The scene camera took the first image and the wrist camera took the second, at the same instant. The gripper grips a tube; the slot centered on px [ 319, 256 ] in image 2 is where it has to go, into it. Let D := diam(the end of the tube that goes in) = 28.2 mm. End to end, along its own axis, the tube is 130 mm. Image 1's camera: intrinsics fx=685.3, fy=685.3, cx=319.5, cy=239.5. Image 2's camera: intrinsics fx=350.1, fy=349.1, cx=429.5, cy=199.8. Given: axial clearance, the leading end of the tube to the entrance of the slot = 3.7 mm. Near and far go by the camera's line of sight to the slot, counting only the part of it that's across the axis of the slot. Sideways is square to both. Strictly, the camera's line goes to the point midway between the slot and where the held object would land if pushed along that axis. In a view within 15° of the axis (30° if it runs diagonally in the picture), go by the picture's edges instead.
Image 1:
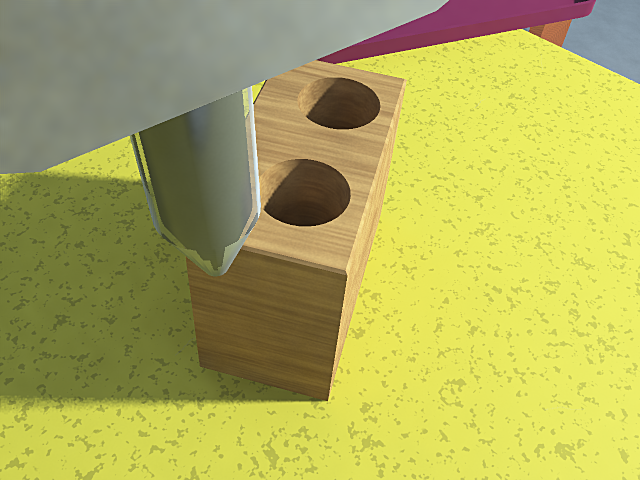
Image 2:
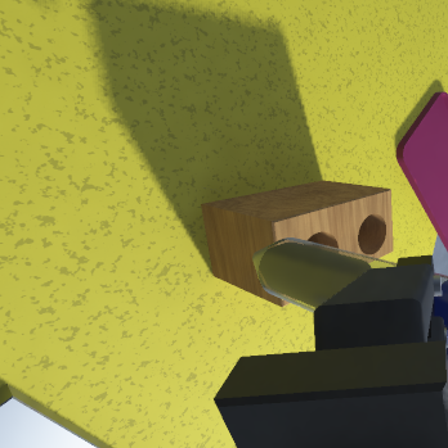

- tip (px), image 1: (216, 266)
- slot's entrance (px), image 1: (303, 191)
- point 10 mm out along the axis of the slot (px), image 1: (304, 168)
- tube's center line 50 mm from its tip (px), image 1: (194, 137)
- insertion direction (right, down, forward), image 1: [-0.07, 0.65, 0.75]
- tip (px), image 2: (259, 257)
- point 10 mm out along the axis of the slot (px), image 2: (330, 259)
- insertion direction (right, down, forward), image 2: [-0.84, -0.11, 0.53]
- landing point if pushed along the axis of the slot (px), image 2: (255, 255)
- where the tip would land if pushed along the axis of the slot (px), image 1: (217, 274)
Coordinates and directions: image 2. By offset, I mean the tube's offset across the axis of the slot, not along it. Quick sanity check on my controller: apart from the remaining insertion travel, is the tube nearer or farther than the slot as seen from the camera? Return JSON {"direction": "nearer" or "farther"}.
{"direction": "nearer"}
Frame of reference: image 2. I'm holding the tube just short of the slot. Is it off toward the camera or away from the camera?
It's off toward the camera.
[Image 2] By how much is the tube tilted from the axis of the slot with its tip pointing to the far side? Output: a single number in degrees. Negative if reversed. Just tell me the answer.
+3
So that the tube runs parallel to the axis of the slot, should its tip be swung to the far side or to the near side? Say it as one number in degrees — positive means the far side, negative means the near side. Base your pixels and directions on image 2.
-3
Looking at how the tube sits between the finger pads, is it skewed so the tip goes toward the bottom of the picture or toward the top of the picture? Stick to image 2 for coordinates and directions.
down
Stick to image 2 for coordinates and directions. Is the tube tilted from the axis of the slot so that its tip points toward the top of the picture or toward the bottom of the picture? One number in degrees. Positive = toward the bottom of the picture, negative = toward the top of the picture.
0
